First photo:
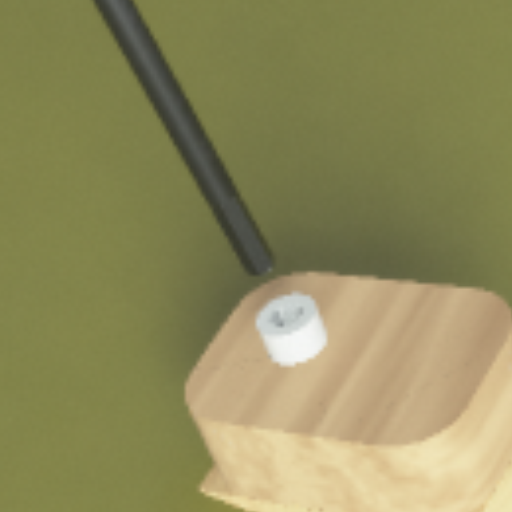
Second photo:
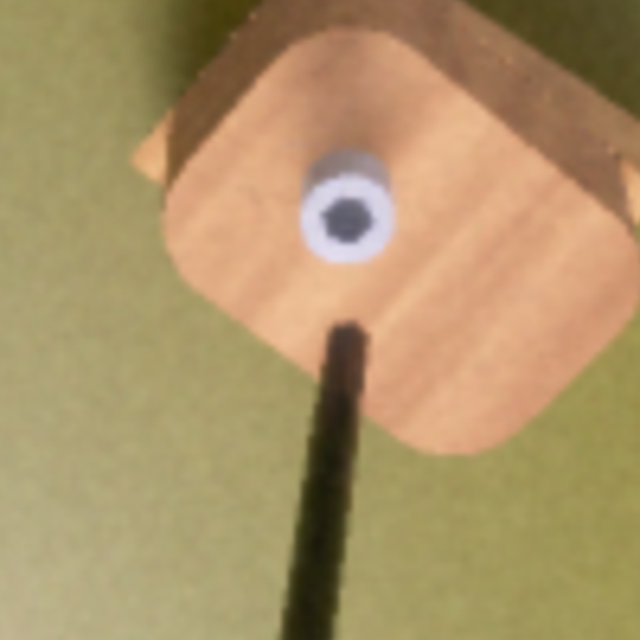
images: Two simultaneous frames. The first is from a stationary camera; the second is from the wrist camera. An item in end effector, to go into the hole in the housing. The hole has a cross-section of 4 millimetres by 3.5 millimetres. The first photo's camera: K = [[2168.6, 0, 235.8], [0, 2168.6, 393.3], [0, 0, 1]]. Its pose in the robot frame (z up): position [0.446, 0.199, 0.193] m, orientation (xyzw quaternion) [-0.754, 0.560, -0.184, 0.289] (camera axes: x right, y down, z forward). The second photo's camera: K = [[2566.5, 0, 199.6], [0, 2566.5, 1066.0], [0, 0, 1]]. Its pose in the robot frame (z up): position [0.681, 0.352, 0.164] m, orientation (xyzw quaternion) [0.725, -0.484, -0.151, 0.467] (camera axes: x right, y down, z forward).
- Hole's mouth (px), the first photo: (286, 315)
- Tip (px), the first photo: (261, 266)
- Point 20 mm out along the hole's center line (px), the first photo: (227, 171)
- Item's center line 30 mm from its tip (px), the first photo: (135, 40)
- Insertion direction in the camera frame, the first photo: [0.32, 0.71, 0.62]
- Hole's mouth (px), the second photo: (347, 220)
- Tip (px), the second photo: (347, 340)
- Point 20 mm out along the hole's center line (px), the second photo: (356, 367)
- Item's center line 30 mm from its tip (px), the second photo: (314, 579)
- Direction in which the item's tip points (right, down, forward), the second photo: [0.11, -0.70, 0.70]
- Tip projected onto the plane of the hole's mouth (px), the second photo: (343, 269)
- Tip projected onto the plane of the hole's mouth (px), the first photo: (290, 336)

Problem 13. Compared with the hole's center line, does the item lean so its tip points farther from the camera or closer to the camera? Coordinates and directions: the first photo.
Closer

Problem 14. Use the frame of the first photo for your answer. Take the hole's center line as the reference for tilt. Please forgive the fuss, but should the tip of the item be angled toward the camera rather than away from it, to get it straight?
No

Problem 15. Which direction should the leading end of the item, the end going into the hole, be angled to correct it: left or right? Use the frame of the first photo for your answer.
left

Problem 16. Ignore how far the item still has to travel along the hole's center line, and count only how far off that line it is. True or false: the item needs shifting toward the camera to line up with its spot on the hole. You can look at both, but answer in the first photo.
False

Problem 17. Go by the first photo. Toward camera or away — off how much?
3.8 mm toward the camera.
